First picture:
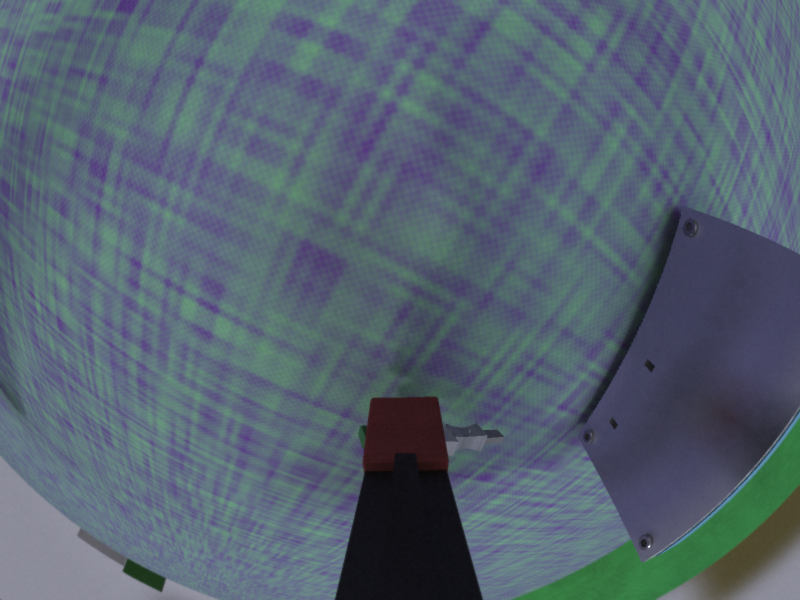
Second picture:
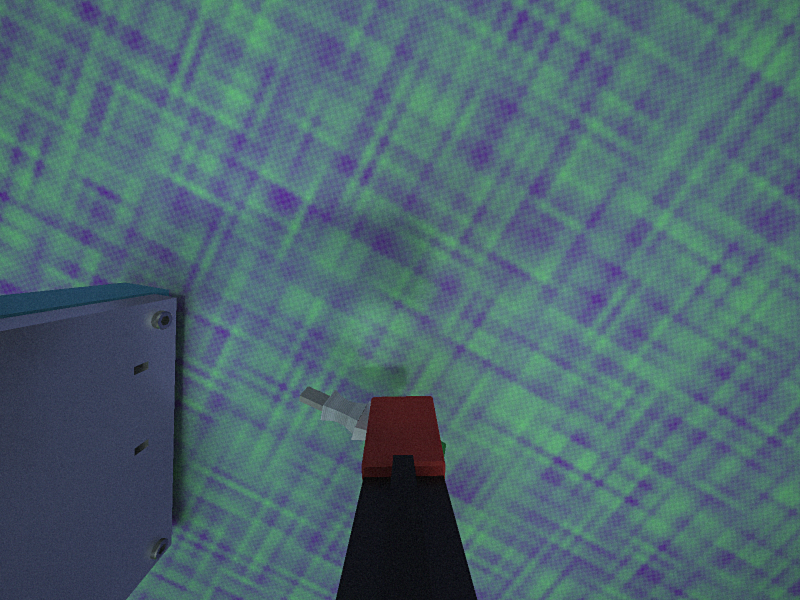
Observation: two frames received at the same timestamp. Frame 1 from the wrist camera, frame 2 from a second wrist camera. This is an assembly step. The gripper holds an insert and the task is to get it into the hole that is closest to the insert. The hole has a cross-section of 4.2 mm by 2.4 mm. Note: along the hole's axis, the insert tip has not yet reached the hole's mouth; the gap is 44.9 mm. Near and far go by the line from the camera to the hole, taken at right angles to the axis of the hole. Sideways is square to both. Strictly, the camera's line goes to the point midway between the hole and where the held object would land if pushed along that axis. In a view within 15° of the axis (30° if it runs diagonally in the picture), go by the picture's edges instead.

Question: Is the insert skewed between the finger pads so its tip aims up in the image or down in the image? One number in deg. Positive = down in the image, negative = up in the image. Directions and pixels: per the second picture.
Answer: -17
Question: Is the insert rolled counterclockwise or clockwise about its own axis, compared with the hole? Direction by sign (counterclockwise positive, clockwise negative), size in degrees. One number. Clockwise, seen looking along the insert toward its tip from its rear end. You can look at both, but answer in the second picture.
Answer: 15
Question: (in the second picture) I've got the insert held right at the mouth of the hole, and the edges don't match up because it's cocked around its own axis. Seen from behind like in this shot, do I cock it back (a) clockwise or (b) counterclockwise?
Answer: a
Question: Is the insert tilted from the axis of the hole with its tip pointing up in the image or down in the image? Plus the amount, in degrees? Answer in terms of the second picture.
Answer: 13 degrees up
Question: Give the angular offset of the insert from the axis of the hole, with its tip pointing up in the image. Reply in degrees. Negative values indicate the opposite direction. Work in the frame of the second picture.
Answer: 13
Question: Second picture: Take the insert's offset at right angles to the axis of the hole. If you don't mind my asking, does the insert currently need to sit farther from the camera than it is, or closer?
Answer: farther
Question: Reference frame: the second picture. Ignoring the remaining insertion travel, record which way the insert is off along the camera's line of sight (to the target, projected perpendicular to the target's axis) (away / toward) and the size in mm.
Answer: Toward, 1 mm
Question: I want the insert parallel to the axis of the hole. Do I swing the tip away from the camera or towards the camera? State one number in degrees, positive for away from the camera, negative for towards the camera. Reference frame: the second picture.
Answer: -4
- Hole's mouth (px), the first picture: (613, 423)
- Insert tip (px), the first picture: (499, 436)
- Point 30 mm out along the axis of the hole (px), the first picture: (544, 430)
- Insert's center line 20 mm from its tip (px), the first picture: (437, 438)
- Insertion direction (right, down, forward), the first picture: [0.99, 0.13, 0.11]
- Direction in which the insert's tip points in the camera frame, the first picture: [0.92, 0.19, 0.33]
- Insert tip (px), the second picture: (303, 393)
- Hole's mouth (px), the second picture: (141, 367)
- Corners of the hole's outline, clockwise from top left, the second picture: (133, 367), (148, 360), (148, 368), (133, 375)
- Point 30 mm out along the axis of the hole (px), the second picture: (250, 386)
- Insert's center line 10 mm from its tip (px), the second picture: (336, 408)
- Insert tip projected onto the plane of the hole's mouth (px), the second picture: (139, 365)
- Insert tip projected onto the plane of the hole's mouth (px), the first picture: (612, 426)
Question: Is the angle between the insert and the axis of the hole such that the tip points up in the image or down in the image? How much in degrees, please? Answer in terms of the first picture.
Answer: 2 degrees up
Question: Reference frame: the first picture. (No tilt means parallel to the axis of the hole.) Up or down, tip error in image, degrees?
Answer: Up 2°
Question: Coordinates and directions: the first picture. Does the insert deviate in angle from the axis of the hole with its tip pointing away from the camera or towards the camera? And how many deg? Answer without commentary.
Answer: 14 degrees away
